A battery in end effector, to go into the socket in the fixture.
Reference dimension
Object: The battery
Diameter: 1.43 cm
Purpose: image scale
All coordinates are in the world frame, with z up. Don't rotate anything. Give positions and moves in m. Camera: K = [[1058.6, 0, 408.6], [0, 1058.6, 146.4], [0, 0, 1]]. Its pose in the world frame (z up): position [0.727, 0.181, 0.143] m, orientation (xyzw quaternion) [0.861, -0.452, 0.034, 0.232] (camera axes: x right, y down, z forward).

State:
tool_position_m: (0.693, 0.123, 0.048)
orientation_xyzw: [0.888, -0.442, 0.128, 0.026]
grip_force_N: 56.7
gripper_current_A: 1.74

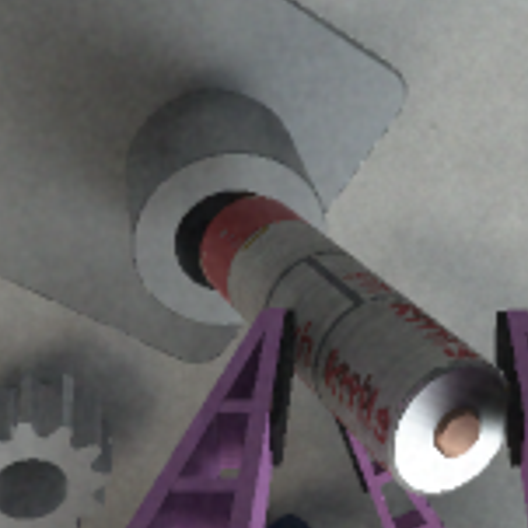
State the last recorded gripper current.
1.74 A
